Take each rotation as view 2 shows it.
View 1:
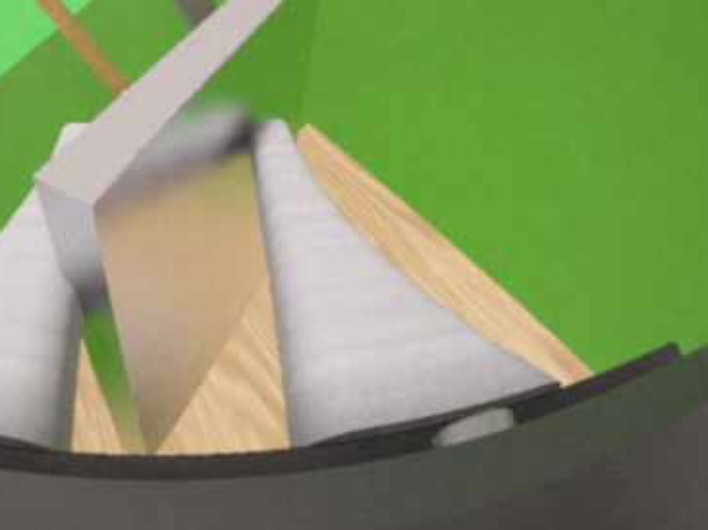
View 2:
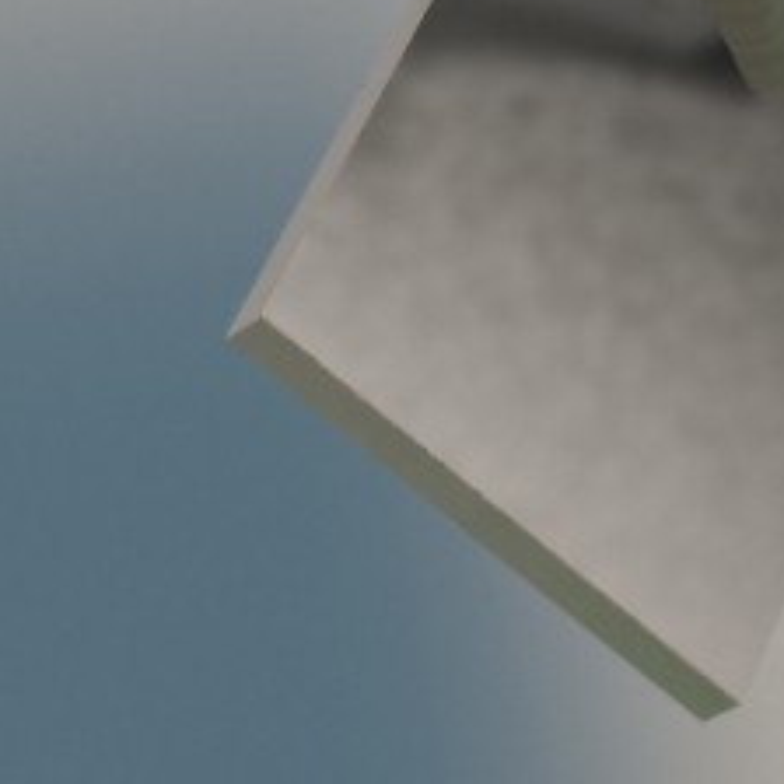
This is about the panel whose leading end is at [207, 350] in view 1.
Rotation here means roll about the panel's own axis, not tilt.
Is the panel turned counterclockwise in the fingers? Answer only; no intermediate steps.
yes
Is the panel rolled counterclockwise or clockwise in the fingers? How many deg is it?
31° counterclockwise
